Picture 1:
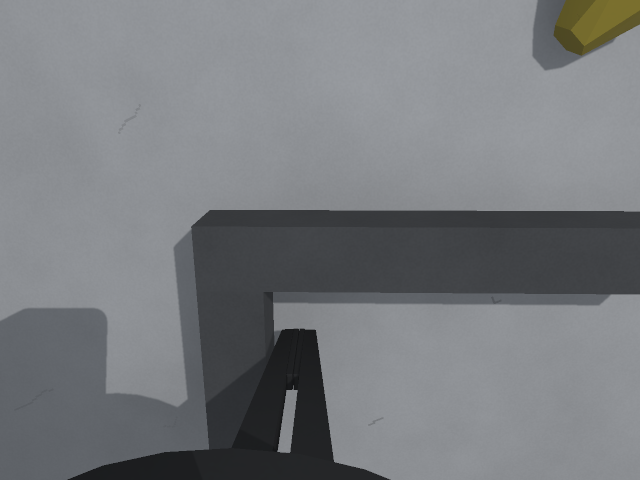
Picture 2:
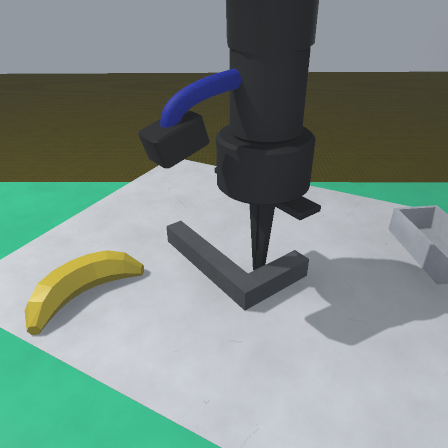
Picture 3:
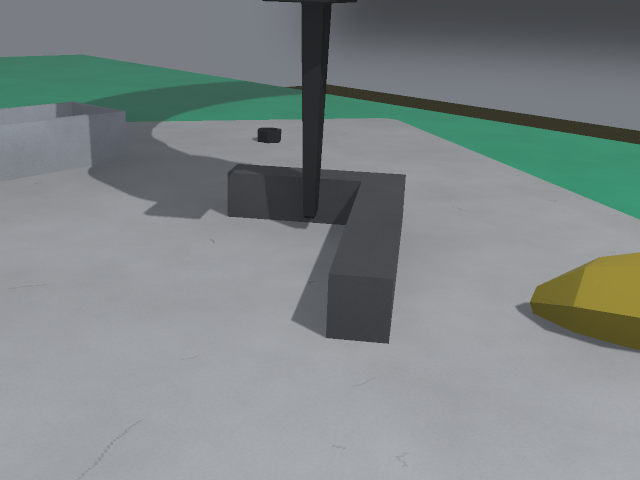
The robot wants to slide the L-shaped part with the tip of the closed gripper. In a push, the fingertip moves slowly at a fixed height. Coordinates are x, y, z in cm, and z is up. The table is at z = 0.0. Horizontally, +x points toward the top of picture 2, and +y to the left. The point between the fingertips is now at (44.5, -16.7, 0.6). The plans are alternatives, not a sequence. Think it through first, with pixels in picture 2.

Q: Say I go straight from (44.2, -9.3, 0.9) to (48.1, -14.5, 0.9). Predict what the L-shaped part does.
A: Center of mass: (229, 264)
Path: (185, 272) to (236, 249)
Looking along the push, its line passes 1.9 cm left of the center of mass.
Pushing on the left turns it clockwise.
Answer: It slides, and turns clockwise by about 30° (seen from above).

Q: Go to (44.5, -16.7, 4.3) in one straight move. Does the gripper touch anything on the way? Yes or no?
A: Path of the gripper's tip: (258, 272) to (259, 242)
Height above the table: 0.6 cm to 4.3 cm
Nothing is in the way.
Answer: No
